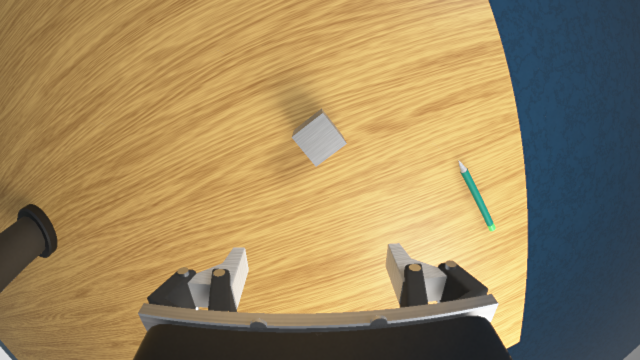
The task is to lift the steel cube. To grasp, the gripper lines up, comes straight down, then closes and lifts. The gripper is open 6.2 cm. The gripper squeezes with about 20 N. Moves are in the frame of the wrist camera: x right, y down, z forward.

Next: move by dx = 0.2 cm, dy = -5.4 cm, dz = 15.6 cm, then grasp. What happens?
It slips out as the fingers close.

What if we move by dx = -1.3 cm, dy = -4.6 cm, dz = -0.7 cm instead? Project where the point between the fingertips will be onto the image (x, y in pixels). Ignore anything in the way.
[283, 151]

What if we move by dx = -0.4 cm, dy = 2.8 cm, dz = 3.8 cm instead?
[310, 287]

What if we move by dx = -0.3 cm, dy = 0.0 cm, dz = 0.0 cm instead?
[311, 258]

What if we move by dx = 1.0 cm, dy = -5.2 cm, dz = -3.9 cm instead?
[347, 119]

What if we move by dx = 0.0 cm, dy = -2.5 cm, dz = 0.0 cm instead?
[316, 201]

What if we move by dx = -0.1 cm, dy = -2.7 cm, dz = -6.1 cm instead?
[308, 211]

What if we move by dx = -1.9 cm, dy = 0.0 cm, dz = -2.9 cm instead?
[261, 279]
